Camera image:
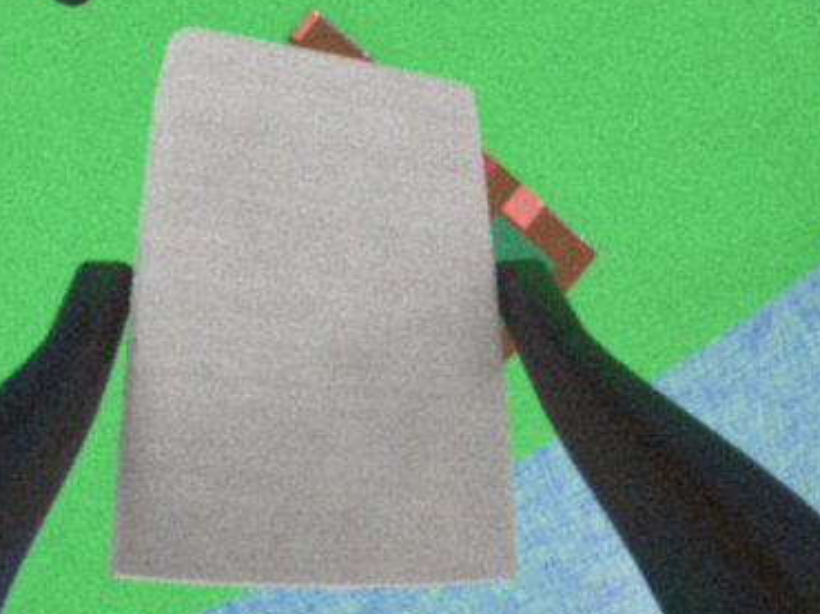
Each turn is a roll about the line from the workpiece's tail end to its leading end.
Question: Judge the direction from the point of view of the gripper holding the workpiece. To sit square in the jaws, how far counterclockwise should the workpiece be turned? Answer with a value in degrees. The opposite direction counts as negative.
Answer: 16
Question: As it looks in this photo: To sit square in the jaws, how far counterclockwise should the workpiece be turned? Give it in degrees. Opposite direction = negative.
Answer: 16
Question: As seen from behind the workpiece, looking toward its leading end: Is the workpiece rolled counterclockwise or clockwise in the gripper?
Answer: clockwise
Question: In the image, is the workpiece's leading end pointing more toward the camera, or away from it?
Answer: away
